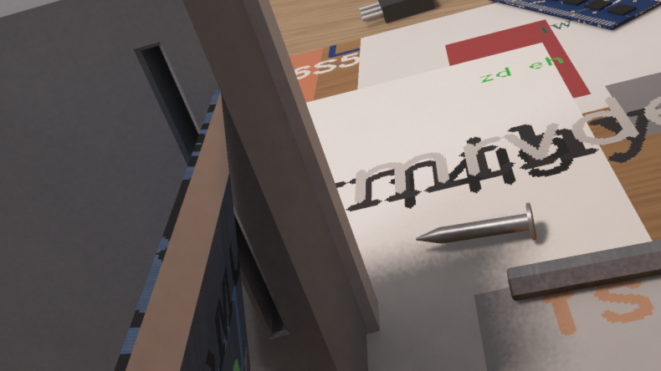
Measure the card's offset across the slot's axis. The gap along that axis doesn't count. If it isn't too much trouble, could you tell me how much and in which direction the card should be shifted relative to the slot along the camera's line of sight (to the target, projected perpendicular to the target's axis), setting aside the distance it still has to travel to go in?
5.7 mm toward the camera

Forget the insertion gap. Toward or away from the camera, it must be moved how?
Toward the camera

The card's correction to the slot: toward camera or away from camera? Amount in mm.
Toward camera, 5.7 mm.

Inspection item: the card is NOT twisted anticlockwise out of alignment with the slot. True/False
True

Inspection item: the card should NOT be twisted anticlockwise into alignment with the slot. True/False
False

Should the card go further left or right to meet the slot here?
left

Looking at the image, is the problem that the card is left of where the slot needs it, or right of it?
It's right of it.

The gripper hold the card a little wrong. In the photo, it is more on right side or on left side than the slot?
Right side
